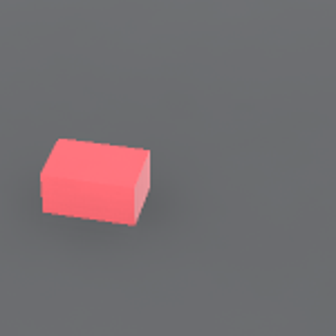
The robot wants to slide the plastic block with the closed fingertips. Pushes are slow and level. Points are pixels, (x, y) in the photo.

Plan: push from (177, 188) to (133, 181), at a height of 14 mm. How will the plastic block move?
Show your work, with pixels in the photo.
In the photo, it goes mostly left.
The center of mass is at (96, 181). Projected to the push's height, it's at (96, 175).
The push's line passes through the center of mass.
Pushing left, through the center of mass, slides it with almost no turn.
Answer: It slides along with almost no turn.
